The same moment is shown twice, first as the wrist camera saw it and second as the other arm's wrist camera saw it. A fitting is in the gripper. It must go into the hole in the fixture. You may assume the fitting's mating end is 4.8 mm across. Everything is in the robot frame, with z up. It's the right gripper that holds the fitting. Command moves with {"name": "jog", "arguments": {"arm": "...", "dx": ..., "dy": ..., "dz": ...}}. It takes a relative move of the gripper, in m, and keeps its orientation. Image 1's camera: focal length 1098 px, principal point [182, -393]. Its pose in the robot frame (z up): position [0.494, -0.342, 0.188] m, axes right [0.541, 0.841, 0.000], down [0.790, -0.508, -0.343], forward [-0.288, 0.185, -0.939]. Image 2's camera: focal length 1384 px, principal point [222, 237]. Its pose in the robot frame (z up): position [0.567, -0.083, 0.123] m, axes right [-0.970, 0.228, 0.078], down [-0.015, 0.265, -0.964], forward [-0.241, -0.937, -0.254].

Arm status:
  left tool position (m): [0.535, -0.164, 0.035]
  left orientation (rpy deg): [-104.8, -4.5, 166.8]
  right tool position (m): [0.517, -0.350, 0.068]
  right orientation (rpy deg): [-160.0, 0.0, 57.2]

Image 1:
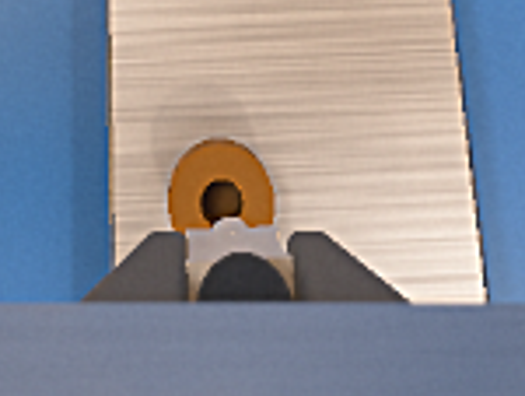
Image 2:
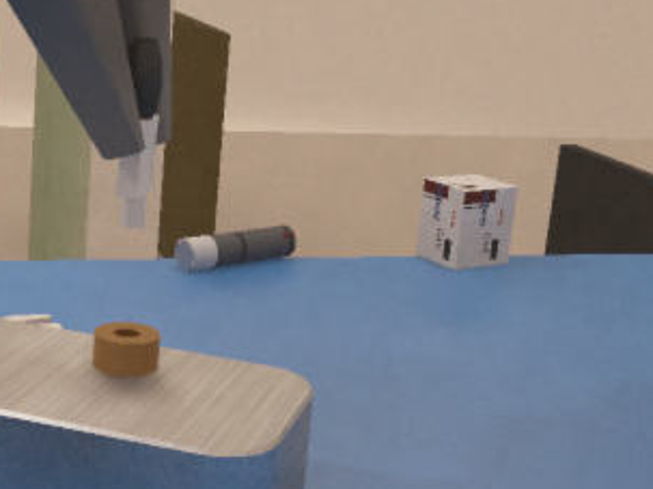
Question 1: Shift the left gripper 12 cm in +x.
{"name": "jog", "arguments": {"arm": "left", "dx": 0.120, "dy": 0.000, "dz": 0.000}}
